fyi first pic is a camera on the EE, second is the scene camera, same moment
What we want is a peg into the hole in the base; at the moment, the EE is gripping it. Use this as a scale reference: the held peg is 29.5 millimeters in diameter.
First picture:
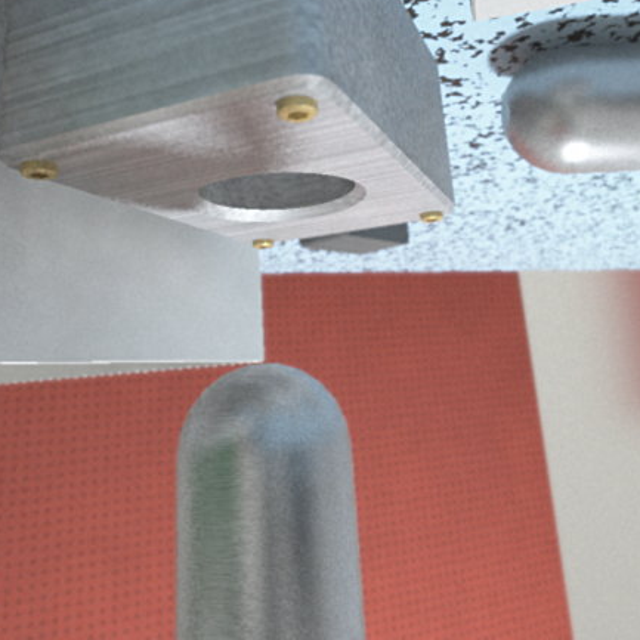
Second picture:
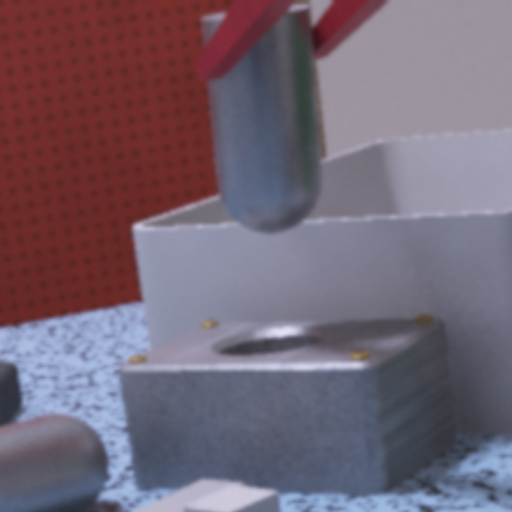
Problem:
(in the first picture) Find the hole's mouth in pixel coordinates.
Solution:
[278, 200]
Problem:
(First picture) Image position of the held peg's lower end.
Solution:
[261, 364]
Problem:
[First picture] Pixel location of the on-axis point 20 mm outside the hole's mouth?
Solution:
[283, 303]
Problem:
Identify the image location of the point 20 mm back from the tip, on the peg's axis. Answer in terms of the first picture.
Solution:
[266, 487]
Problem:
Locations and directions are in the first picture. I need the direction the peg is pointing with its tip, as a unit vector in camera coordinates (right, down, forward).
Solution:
[-0.07, -0.95, 0.31]
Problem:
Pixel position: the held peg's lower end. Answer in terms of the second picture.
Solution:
[274, 231]
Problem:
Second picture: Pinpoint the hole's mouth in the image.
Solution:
[270, 340]
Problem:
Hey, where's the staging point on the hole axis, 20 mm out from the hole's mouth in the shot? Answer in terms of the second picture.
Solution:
[261, 272]
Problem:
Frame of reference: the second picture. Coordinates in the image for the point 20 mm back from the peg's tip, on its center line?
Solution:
[268, 160]
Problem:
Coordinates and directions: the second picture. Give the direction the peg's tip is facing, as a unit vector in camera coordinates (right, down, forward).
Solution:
[0.12, 0.93, 0.34]
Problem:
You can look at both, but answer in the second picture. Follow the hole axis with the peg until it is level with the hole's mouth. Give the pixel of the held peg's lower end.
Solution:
[287, 338]
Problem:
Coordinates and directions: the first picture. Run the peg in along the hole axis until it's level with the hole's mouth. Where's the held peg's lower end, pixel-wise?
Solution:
[255, 197]
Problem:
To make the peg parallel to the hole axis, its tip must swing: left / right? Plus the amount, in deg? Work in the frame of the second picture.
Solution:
2° right
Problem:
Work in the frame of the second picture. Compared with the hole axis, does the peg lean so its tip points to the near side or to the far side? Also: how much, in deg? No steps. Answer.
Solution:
2° to the far side
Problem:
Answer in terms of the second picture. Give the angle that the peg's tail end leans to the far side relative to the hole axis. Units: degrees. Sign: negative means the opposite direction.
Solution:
-2
